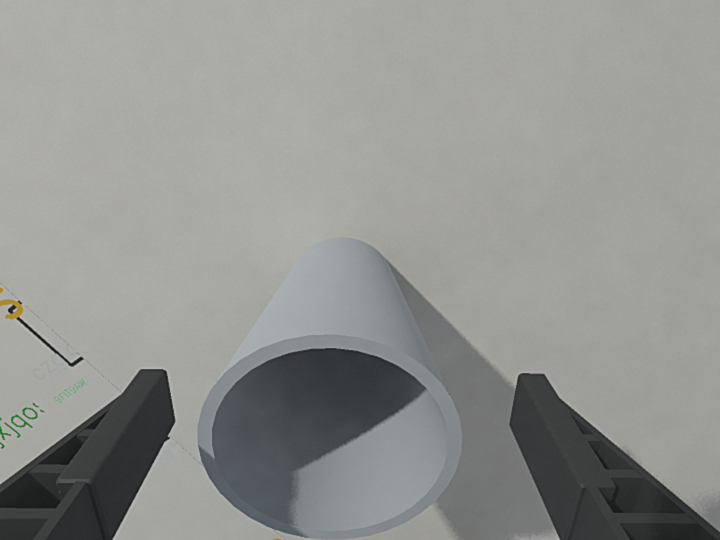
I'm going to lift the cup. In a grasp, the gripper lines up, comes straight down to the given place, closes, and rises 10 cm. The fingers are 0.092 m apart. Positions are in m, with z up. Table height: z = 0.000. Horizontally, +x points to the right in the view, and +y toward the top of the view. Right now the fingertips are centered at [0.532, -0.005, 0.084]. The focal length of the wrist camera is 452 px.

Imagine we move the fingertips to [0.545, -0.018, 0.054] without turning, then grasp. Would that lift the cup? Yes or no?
No

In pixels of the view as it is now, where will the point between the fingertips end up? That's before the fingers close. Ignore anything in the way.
[384, 373]

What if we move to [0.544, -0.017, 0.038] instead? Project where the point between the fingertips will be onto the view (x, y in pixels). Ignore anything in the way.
[379, 345]

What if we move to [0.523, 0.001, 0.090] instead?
[306, 394]

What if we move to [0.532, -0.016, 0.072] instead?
[344, 402]

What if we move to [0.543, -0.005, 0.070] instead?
[383, 368]

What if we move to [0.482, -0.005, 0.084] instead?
[157, 401]

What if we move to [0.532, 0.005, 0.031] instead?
[346, 283]

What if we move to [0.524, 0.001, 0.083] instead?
[312, 377]
